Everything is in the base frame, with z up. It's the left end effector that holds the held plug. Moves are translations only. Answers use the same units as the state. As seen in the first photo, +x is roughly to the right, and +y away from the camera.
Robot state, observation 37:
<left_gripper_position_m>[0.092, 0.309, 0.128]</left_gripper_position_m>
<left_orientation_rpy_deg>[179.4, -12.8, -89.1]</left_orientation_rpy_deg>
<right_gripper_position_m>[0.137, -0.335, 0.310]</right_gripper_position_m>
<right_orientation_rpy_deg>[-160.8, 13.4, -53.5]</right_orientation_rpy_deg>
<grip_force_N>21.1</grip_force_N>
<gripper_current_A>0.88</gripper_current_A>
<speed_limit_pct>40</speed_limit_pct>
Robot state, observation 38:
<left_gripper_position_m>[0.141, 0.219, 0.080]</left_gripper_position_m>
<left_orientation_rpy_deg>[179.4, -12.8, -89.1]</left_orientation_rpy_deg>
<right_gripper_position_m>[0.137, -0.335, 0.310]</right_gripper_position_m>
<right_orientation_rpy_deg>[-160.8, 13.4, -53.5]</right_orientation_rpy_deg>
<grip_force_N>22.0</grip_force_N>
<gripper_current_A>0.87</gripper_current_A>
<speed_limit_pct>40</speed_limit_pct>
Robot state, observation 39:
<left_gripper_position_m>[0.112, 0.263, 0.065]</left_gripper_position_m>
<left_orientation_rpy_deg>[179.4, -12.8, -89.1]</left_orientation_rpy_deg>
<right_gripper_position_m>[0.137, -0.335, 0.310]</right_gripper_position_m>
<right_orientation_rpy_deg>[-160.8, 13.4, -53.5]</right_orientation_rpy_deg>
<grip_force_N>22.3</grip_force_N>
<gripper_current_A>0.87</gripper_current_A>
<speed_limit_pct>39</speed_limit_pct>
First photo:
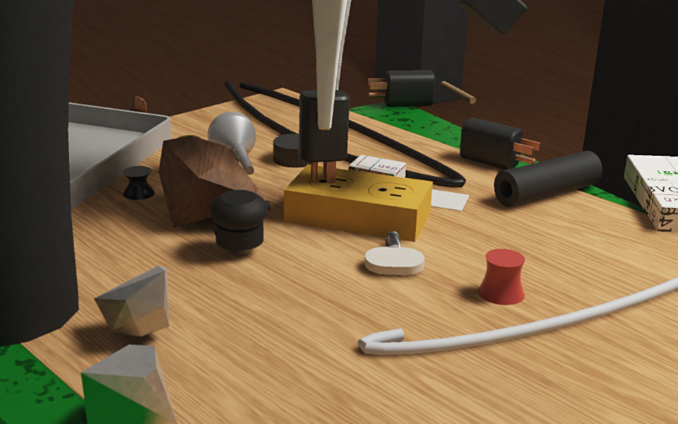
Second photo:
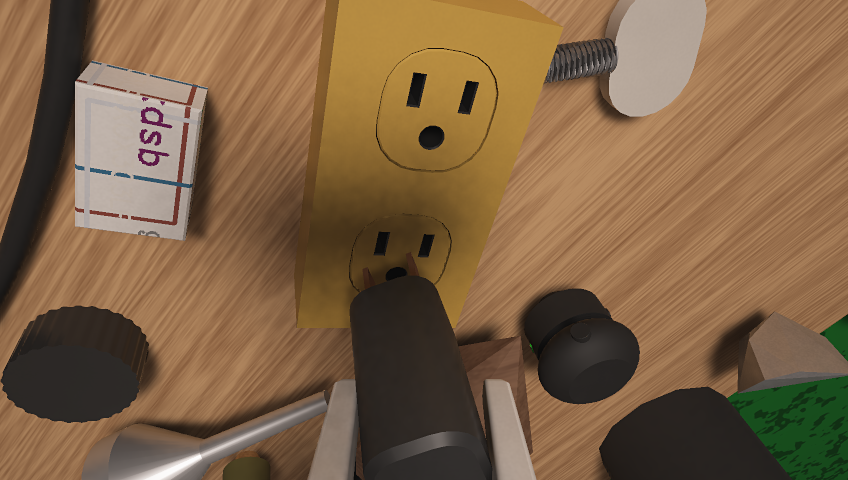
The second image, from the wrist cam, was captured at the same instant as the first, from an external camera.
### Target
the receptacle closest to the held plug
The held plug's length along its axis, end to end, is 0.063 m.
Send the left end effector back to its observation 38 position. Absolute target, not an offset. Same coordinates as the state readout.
[0.141, 0.219, 0.080]

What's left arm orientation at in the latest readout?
[179.4, -12.8, -89.1]

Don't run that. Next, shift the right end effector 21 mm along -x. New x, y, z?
[0.116, -0.335, 0.310]
